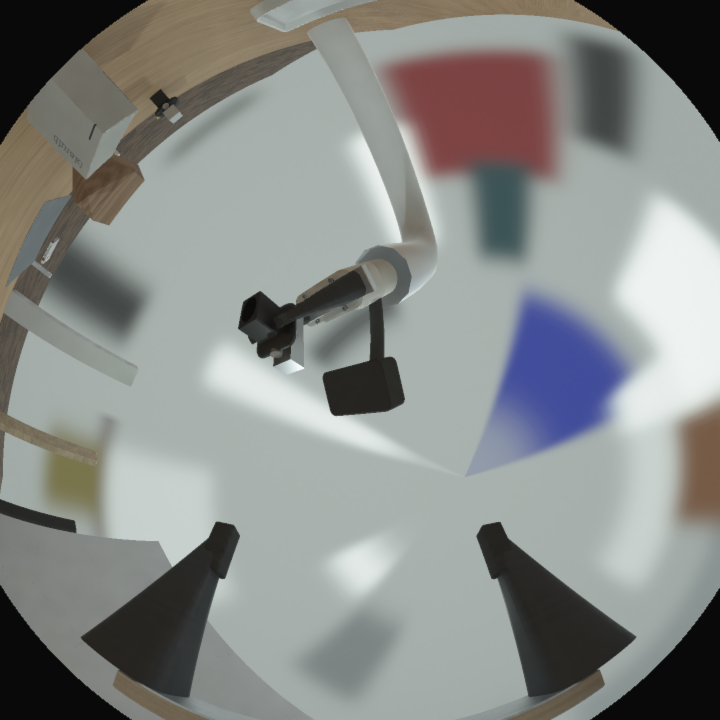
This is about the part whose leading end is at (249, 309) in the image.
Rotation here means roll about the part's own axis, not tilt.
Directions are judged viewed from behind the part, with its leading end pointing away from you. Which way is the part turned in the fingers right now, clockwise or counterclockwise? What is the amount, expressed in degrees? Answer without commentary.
15° clockwise

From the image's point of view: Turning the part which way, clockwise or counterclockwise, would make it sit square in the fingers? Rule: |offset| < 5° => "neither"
Clockwise

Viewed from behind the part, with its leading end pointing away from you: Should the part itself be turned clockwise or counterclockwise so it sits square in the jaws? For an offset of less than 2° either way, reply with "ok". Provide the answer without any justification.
Counterclockwise
